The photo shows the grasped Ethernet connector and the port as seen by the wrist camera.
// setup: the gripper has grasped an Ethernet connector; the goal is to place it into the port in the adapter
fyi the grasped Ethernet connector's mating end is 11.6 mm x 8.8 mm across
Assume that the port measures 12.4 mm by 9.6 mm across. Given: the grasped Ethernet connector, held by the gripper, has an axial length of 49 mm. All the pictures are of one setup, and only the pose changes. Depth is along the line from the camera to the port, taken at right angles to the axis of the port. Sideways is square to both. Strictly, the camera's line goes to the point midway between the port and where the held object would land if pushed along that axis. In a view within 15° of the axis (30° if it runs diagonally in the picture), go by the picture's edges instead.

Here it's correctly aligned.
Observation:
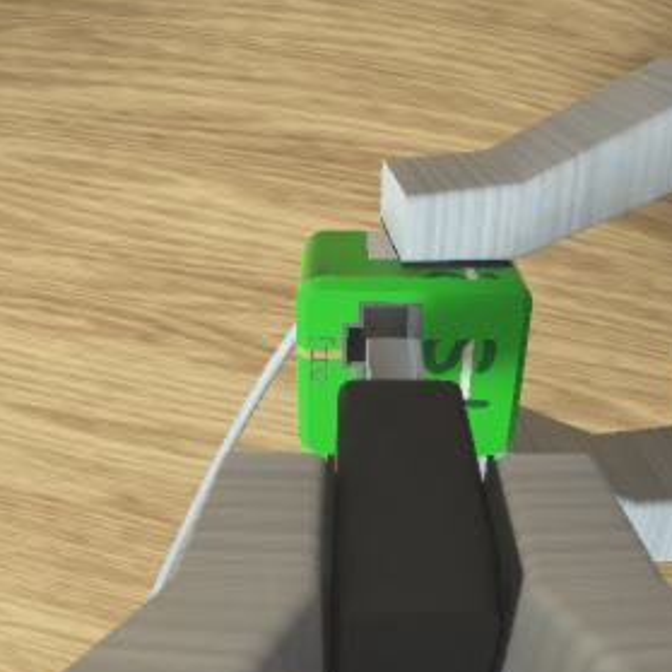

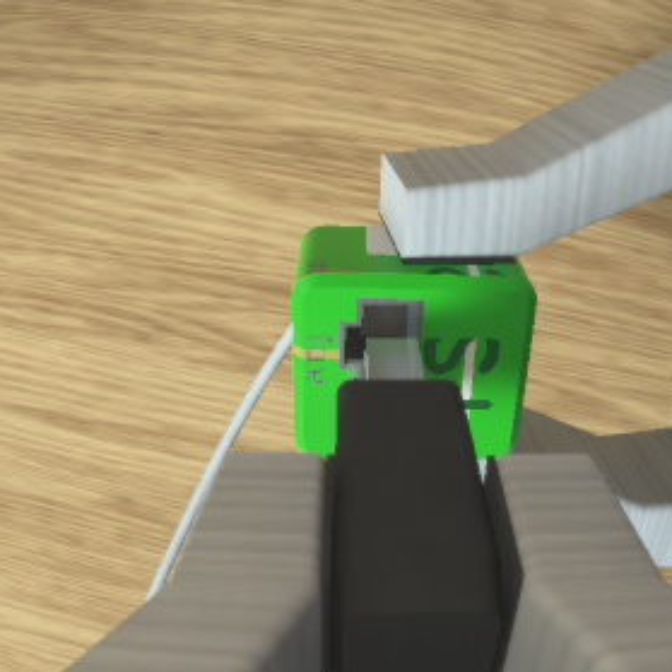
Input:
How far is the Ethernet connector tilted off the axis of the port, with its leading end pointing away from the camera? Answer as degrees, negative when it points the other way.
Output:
0
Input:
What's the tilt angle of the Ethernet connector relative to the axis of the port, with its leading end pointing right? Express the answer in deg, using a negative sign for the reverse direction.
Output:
0
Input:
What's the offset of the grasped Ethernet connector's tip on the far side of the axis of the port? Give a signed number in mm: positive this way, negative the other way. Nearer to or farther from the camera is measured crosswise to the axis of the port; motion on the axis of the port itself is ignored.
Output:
+2
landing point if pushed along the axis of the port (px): (388, 358)
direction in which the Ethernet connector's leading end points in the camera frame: [0.01, -0.47, 0.88]

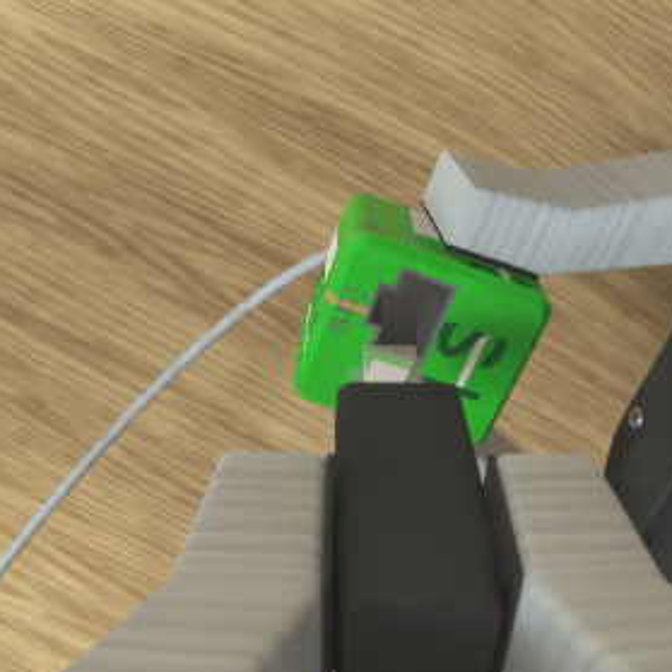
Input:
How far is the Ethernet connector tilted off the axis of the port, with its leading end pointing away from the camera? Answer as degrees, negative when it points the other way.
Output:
+2
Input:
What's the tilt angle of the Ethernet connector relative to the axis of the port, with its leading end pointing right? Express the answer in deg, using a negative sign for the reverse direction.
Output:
-1
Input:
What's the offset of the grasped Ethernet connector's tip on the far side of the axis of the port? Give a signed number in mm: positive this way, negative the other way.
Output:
+2
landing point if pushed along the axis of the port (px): (384, 332)
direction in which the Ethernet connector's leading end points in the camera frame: [0.00, -0.44, 0.90]

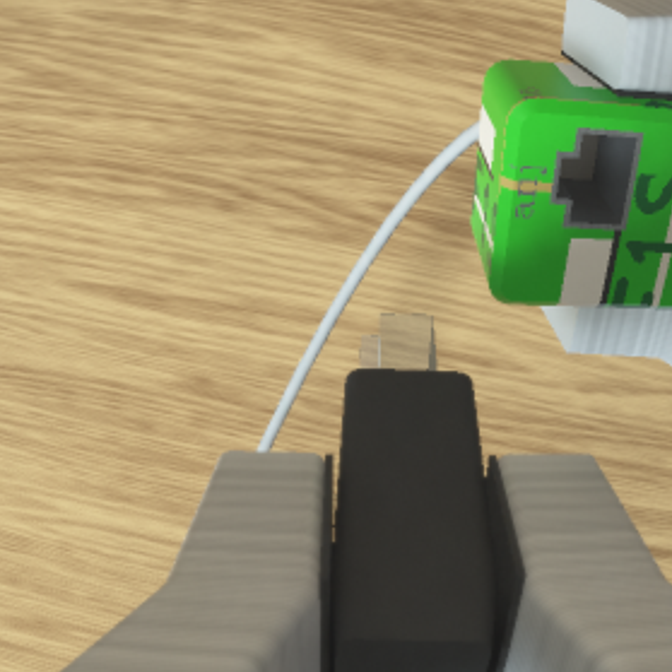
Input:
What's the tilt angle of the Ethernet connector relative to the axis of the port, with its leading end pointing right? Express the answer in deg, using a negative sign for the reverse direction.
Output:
+2
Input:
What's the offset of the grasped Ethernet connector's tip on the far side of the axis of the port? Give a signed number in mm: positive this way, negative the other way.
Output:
+10
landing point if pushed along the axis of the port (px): (400, 315)
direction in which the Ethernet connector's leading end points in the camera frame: [0.05, -0.58, 0.81]

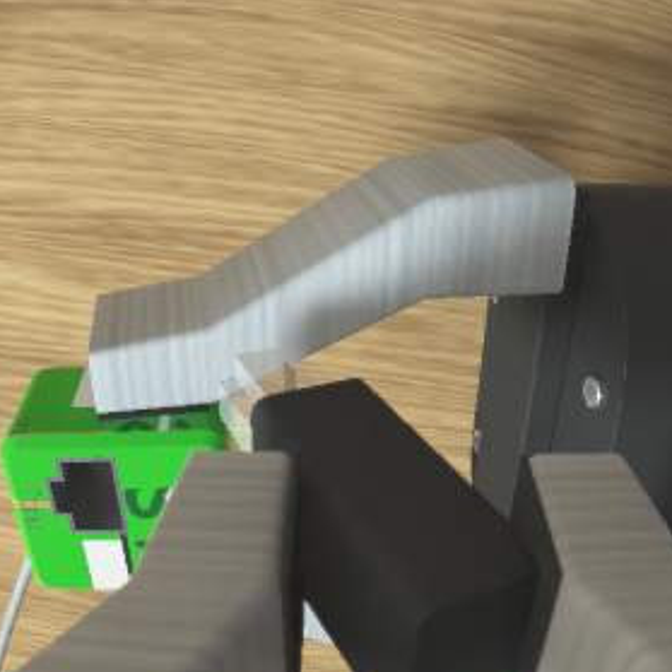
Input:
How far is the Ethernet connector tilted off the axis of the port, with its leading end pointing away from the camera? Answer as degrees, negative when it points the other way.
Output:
+5
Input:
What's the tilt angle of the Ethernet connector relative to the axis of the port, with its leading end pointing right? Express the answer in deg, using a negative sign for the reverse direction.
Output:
-20
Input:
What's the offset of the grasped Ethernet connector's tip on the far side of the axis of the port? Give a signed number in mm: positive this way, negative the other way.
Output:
-22
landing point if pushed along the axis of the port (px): (259, 385)
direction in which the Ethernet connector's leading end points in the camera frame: [-0.44, -0.42, 0.79]

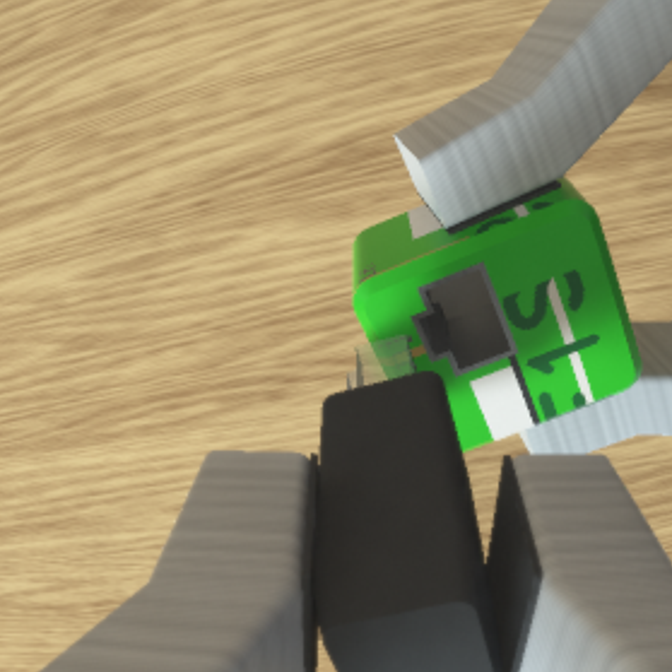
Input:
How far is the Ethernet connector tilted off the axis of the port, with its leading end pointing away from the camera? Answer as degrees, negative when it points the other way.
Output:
0
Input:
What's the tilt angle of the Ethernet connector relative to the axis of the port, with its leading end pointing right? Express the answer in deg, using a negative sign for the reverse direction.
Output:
0
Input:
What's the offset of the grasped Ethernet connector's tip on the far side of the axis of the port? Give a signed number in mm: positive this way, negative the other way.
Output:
+6
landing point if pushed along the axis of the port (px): (392, 376)
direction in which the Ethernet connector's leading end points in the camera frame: [0.01, -0.47, 0.88]

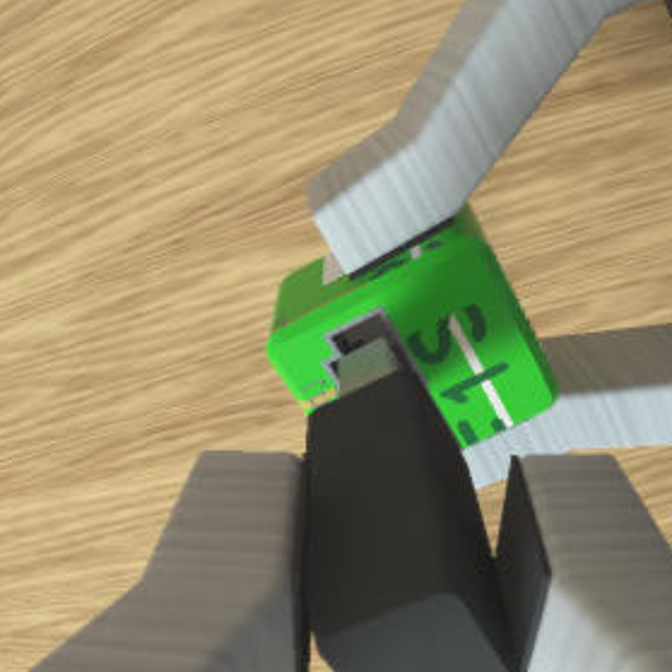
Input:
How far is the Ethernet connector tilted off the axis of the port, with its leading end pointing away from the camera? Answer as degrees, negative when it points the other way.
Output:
+1
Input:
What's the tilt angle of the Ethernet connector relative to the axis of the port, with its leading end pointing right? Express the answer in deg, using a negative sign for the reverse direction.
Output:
-2
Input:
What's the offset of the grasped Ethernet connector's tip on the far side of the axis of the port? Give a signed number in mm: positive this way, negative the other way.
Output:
+2
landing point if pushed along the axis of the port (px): (380, 371)
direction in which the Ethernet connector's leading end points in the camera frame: [-0.02, -0.45, 0.89]

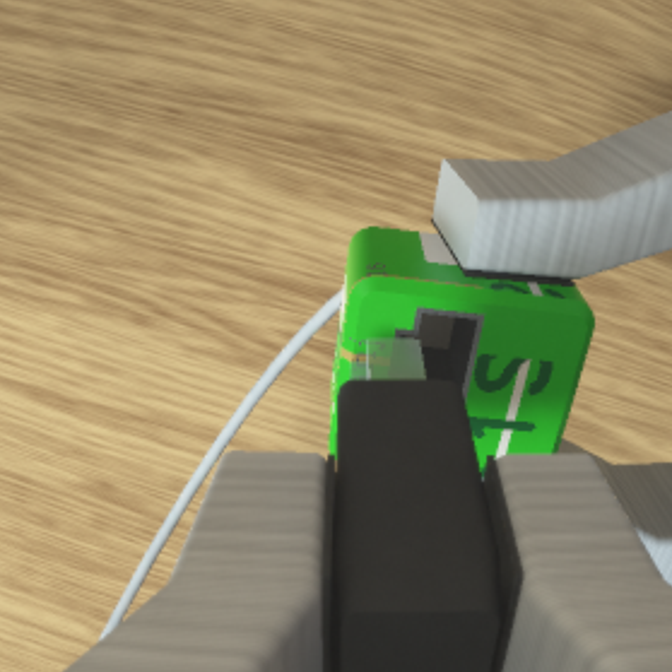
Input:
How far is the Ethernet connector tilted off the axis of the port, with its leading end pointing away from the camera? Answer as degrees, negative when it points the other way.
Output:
0
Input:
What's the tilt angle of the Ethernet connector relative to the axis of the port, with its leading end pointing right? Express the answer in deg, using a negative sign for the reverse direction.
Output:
0
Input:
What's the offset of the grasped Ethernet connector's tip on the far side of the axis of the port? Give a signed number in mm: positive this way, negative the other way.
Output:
+1
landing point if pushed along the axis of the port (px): (391, 373)
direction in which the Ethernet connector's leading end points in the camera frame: [0.01, -0.47, 0.88]
